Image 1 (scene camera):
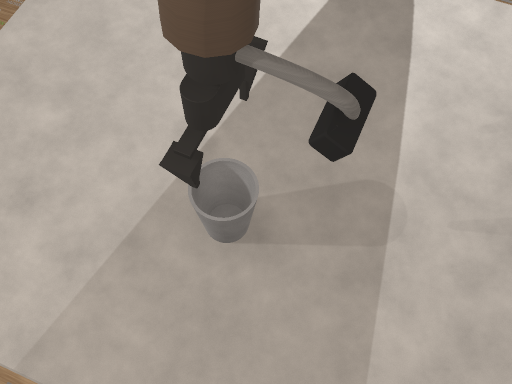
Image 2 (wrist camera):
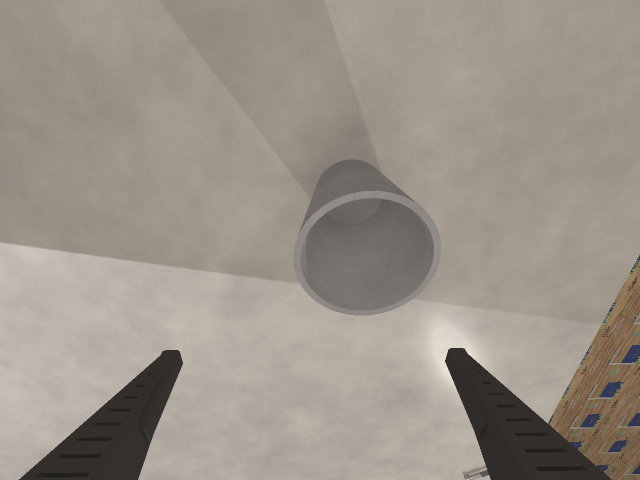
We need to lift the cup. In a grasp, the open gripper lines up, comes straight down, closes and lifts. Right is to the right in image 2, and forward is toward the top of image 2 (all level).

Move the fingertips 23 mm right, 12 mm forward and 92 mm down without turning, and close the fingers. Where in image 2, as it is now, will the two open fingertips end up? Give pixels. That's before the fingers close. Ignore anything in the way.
[268, 219] and [435, 219]

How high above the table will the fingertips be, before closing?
40 mm

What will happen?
It's held firmly, and lifts cleanly.
